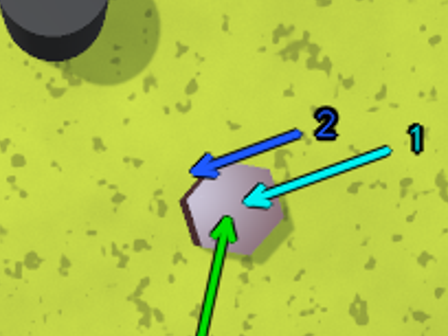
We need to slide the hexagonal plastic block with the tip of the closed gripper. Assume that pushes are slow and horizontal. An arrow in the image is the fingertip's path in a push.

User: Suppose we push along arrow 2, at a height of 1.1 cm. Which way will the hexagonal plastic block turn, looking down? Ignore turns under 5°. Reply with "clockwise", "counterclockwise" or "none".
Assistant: counterclockwise
